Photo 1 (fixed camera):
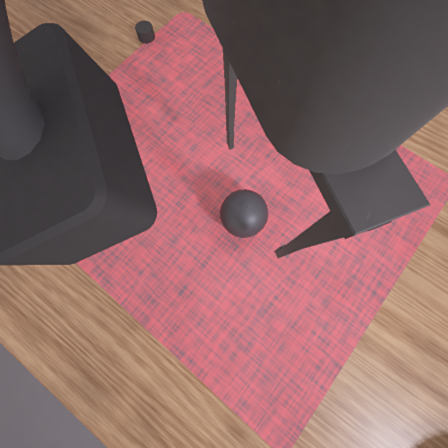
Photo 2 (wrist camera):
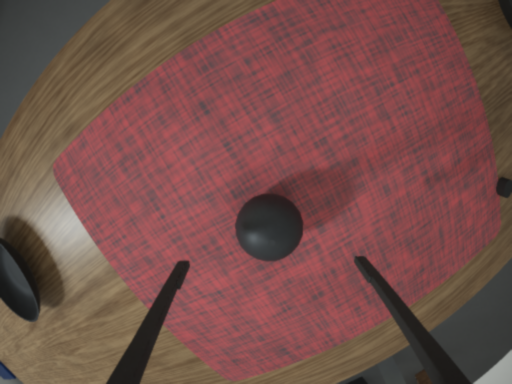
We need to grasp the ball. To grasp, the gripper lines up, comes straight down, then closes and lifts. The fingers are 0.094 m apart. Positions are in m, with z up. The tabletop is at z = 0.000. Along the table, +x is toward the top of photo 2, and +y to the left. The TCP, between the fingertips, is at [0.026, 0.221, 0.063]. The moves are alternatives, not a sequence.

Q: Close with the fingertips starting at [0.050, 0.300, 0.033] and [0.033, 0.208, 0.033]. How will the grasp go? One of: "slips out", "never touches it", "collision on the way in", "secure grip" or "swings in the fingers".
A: collision on the way in

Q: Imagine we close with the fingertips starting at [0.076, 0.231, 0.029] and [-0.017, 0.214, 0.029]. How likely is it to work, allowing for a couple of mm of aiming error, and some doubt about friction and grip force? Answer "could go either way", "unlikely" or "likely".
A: likely

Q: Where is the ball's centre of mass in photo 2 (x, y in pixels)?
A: [269, 227]

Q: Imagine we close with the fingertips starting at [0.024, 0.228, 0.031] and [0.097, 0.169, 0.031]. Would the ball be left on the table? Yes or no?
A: Yes

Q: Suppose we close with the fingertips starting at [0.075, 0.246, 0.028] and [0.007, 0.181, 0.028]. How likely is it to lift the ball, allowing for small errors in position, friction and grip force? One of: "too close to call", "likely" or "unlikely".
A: too close to call

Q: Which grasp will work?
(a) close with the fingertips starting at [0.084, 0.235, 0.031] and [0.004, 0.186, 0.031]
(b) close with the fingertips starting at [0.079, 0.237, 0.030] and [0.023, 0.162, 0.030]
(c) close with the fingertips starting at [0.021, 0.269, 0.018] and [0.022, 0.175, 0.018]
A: (c)

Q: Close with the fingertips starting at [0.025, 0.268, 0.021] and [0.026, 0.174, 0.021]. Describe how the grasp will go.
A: It's held firmly, and lifts cleanly.

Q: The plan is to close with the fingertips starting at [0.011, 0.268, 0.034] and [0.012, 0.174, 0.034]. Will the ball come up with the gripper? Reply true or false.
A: false

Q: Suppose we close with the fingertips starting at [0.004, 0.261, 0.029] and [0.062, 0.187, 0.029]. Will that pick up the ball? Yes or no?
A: Yes
